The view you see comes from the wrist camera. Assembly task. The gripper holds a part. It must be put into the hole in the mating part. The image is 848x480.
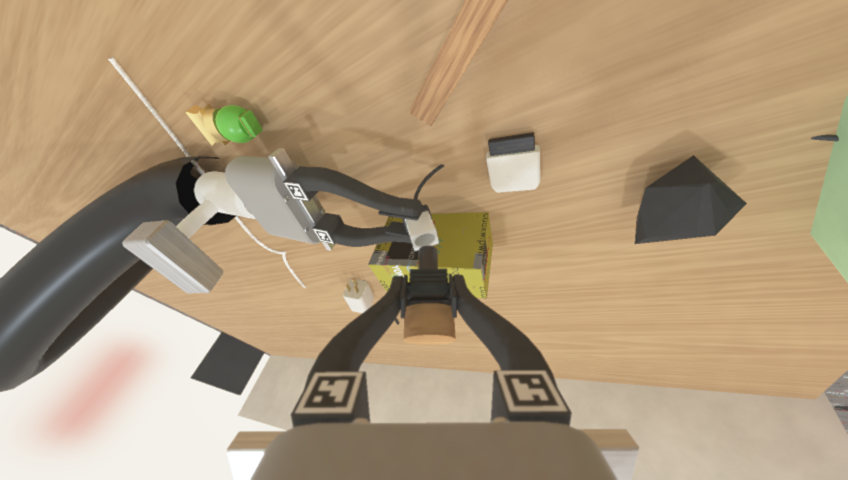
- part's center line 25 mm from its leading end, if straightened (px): (438, 277)
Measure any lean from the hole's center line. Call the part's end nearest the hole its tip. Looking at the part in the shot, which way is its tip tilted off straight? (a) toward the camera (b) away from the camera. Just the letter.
a
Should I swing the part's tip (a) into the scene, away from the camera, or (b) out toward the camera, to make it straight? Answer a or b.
a
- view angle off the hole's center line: 45°
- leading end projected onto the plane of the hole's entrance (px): (426, 244)
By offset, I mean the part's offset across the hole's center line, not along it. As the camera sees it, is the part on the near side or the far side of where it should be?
the far side
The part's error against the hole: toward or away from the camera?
Away
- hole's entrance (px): (424, 240)
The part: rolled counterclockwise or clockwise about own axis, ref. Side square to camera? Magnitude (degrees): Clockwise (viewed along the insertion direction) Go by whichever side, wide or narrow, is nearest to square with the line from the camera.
0°
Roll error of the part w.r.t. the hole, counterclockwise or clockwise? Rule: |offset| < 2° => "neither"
clockwise
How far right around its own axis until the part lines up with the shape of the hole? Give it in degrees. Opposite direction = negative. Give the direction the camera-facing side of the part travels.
-8
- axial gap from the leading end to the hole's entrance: 5.1 mm
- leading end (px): (428, 249)
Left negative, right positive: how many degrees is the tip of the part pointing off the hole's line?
15°
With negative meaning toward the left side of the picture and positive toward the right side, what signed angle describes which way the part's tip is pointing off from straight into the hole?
+15°
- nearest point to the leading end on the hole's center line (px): (426, 245)
